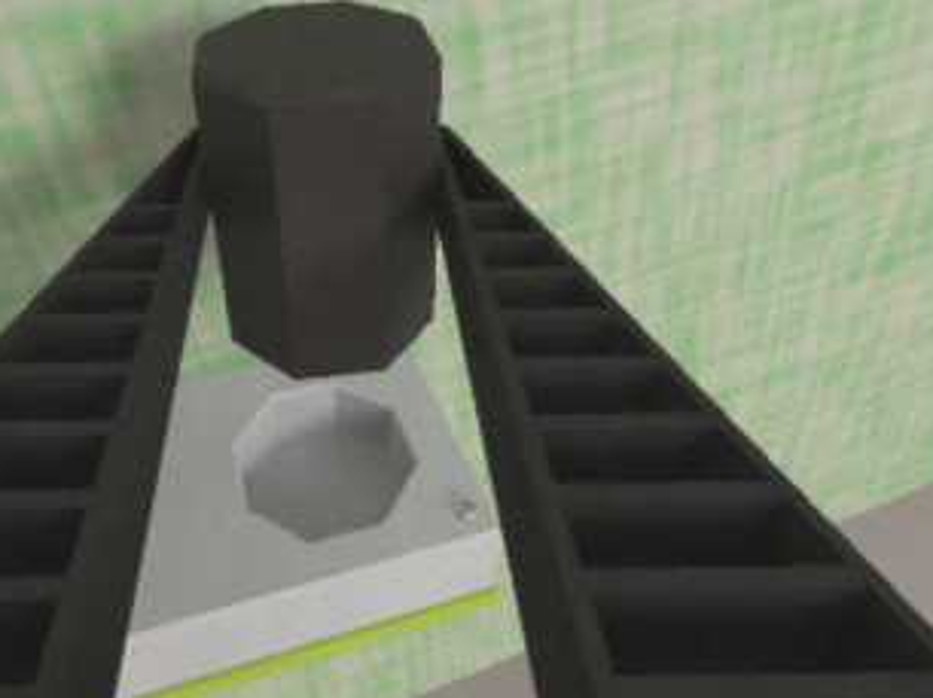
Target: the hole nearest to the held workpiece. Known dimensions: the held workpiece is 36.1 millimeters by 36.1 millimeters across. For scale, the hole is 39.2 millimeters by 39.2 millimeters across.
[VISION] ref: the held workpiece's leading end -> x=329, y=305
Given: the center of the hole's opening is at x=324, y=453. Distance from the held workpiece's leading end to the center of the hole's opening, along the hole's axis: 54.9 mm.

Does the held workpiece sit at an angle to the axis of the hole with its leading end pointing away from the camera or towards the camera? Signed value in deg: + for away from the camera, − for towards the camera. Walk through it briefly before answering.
Leading end at x=329, y=305
50 mm back along its center line: x=314, y=59
If it were straight, that would be at x=322, y=58
The difference has a component of 0.5 px towards the camera
At about 2.69 px/mm, that's 0.5 / 2.69 = 0.2 mm
Its tail end leans asin(0.2 / 50) = 0° that way
=> 0
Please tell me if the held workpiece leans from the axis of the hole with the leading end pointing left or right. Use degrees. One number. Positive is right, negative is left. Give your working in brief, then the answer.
Leading end at x=329, y=305
50 mm back along its center line: x=314, y=59
If it were straight, that would be at x=322, y=58
The difference has a component of 7.9 px left
At about 6.58 px/mm, that's 7.9 / 6.58 = 1.2 mm
Its tail end leans asin(1.2 / 50) = 1° that way, so its leading end points right
=> +1
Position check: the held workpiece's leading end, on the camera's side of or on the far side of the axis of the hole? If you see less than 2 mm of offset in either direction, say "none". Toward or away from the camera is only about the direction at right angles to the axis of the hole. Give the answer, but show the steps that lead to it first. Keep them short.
Leading end at x=329, y=305, hole at x=324, y=453
Gap along the axis ≈ 54.9 mm
Pushed straight in, it lands at x=335, y=491
Its miss has a component of 38.6 px towards the camera
Scale that way ≈ 3.86 px/mm
Offset = 38.6 / 3.86 = 10.0 mm
=> Camera's side
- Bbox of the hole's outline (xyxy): [237, 385, 411, 536]
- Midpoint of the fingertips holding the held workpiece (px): x=321, y=150
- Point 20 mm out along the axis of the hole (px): x=321, y=394
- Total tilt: 1 degree
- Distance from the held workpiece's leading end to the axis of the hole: 10.3 mm
